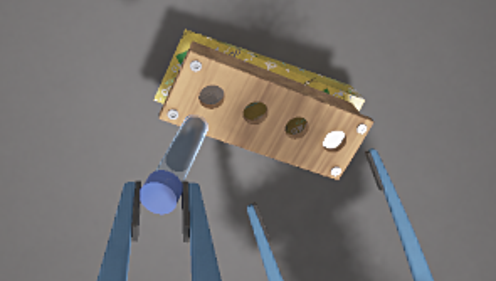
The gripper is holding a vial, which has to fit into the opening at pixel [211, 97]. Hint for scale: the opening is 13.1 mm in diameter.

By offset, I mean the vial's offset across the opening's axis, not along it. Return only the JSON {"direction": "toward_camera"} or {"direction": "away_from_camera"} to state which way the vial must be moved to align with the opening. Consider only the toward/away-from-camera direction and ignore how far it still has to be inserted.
{"direction": "away_from_camera"}
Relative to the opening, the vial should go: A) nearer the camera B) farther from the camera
B
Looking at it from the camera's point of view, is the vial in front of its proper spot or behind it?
front
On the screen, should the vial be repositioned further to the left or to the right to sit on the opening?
It should be repositioned further to the right.
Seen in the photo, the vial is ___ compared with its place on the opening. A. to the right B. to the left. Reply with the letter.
B
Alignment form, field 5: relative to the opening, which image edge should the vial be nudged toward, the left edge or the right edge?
Right edge
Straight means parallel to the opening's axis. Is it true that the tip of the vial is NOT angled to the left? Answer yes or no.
yes
